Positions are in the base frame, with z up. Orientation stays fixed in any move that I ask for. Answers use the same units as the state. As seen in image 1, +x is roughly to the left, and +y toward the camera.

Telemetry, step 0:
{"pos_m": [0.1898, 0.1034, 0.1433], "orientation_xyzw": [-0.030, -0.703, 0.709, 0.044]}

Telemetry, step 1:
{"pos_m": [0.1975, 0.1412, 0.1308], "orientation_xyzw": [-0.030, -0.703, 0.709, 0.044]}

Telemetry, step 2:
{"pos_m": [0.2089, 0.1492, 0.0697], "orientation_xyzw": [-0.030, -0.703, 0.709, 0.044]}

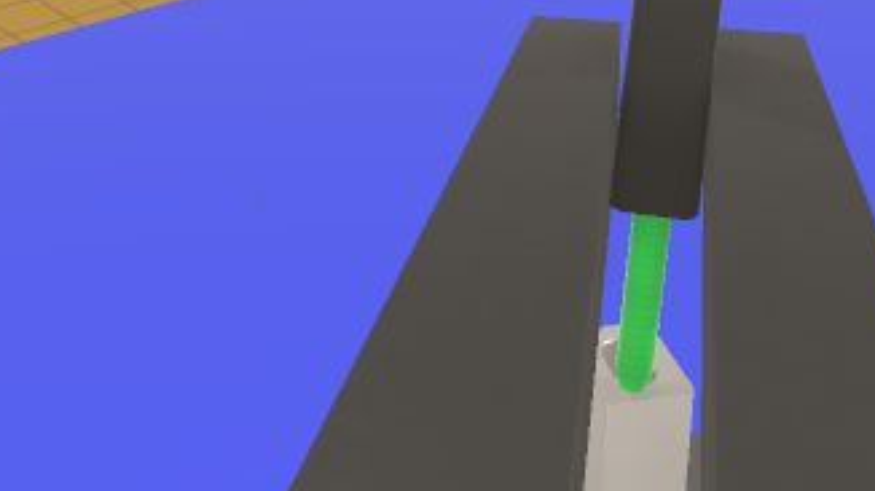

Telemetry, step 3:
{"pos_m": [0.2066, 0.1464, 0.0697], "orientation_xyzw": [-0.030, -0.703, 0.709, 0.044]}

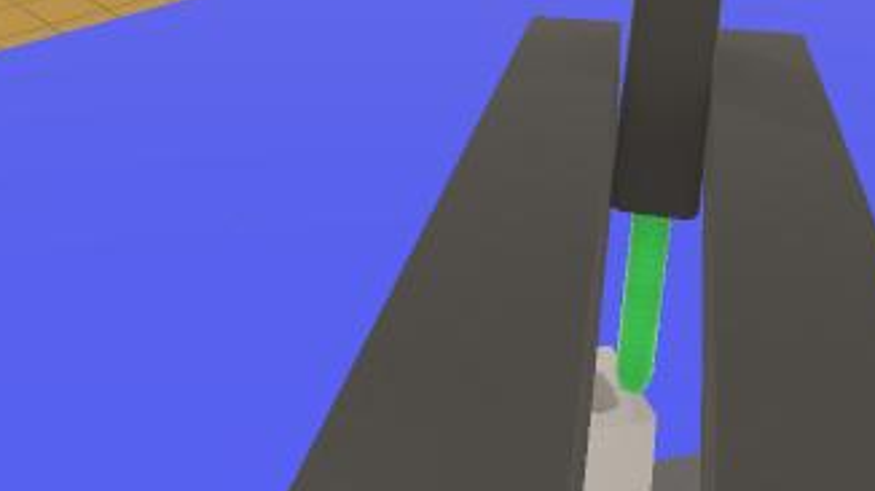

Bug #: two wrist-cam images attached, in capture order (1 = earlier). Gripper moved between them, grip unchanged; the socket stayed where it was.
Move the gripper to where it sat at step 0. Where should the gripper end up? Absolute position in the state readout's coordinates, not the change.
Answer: [0.1898, 0.1034, 0.1433]
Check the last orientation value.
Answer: [-0.030, -0.703, 0.709, 0.044]
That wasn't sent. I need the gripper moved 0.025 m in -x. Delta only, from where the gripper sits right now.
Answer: [-0.0250, 0.0000, 0.0000]
